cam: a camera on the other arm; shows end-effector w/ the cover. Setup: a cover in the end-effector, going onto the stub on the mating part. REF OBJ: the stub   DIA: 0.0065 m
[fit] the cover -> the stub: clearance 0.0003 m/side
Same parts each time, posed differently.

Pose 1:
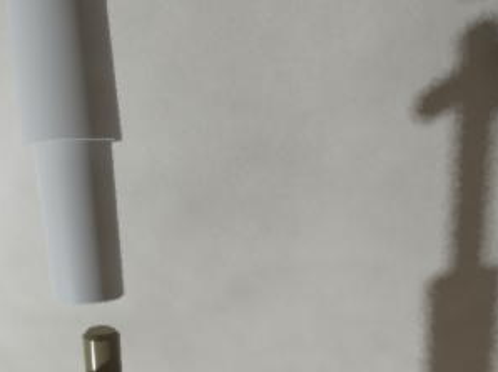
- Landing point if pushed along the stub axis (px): [92, 337]
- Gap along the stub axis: 0.7 cm

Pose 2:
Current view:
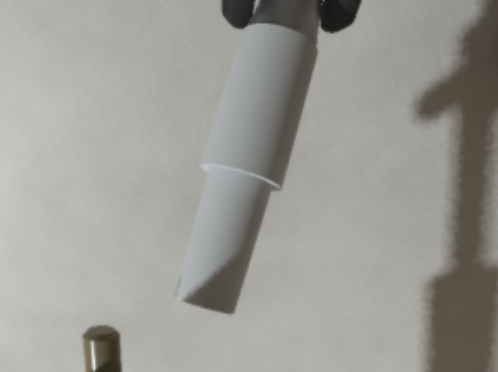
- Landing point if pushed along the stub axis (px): [203, 316]
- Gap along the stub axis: 0.2 cm

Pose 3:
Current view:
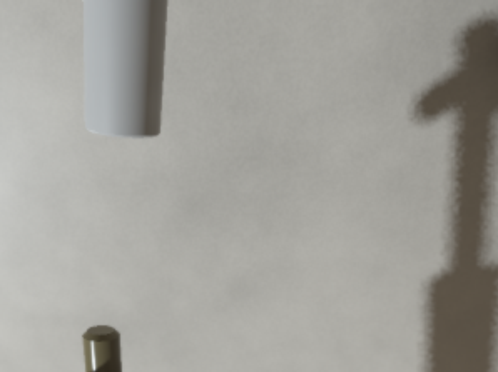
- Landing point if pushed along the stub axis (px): [131, 323]
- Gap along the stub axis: 3.0 cm

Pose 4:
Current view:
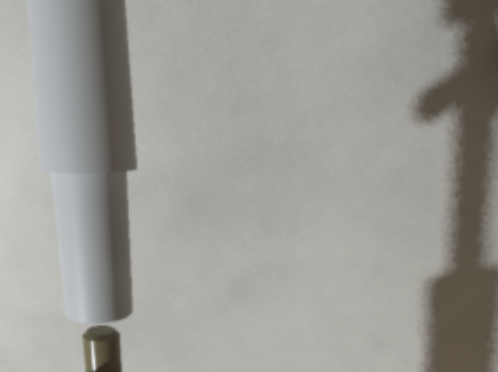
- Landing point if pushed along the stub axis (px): [100, 330]
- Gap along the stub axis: 0.3 cm

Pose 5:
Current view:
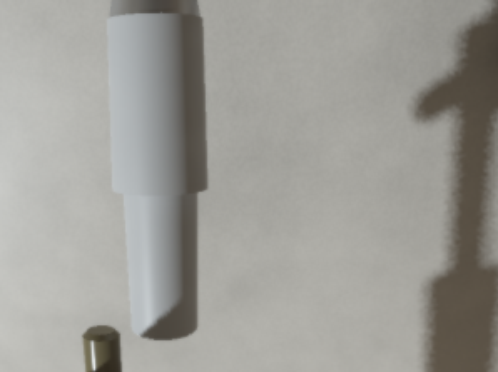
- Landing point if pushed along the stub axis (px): [164, 330]
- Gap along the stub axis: 0.0 cm

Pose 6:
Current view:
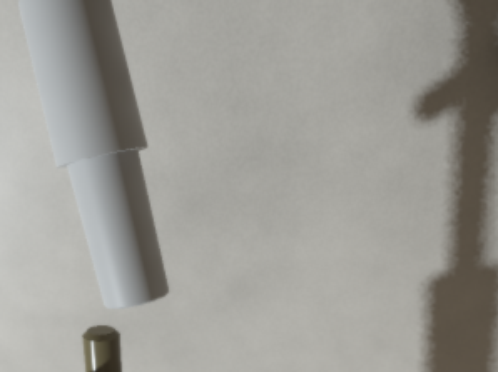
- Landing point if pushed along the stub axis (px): [138, 326]
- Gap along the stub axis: 0.5 cm

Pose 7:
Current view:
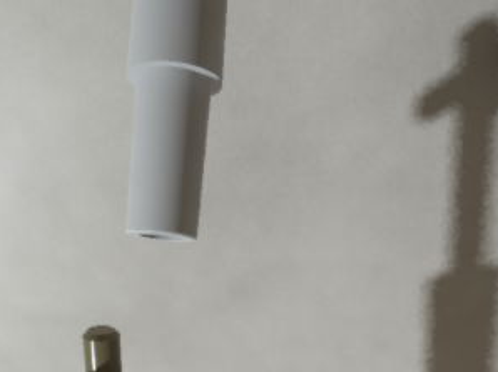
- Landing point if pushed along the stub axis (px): [162, 330]
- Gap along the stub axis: 1.6 cm

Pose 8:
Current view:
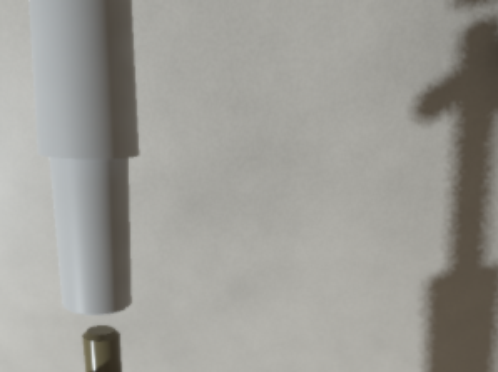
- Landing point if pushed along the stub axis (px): [99, 333]
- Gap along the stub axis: 0.5 cm
